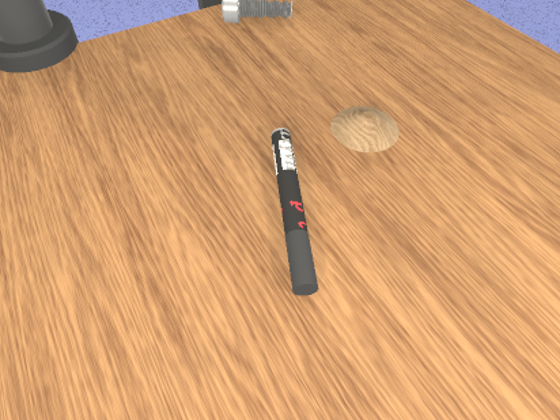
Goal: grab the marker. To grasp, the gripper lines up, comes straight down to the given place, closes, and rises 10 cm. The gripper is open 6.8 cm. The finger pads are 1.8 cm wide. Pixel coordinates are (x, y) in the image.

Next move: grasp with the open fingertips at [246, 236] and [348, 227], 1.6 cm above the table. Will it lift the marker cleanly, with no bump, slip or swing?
No.
